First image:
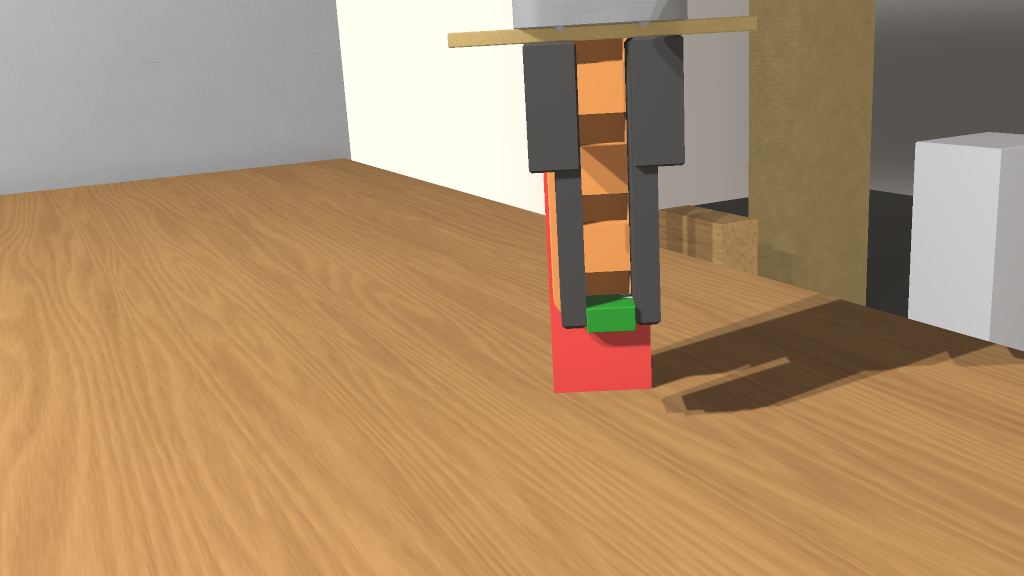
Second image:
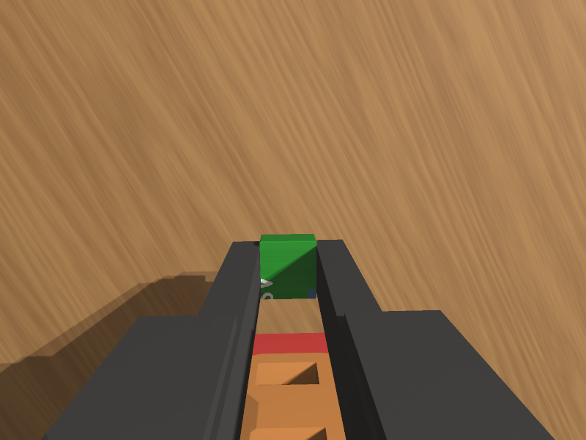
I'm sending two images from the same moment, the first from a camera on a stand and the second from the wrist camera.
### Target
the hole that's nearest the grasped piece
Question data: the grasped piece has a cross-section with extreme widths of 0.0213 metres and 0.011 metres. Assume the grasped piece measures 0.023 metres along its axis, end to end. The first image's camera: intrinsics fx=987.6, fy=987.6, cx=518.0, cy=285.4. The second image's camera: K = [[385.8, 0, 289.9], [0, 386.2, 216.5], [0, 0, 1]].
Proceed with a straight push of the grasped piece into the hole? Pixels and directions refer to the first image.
Yes. It's lined up and straight, so guide it straight in.
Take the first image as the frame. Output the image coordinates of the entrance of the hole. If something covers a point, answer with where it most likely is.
[604, 286]
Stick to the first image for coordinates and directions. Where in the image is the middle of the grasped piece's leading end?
[607, 305]
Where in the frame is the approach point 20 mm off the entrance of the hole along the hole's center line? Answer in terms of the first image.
[607, 297]
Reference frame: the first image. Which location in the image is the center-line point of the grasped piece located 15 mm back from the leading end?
[610, 314]
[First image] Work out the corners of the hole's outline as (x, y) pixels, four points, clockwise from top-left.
[578, 273], [630, 270], [631, 300], [579, 303]
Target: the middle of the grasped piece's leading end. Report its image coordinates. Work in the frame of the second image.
[288, 293]
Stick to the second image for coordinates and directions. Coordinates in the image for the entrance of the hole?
[287, 373]
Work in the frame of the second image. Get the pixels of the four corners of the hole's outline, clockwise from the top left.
[257, 363], [316, 362], [319, 384], [255, 385]
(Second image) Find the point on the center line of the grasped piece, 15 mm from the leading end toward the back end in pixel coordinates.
[288, 257]
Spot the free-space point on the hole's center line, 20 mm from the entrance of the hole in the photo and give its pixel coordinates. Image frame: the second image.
[286, 329]
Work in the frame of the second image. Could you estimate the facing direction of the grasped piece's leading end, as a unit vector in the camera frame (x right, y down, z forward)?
[0.01, 0.98, 0.21]
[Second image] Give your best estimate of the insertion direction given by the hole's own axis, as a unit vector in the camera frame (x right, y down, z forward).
[0.01, 0.98, 0.21]
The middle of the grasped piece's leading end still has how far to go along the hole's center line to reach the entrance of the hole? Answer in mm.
35.7 mm
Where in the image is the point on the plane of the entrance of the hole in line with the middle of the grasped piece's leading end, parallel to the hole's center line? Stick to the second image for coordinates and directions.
[289, 373]
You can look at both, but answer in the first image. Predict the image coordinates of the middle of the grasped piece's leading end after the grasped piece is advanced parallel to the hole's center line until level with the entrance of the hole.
[602, 286]
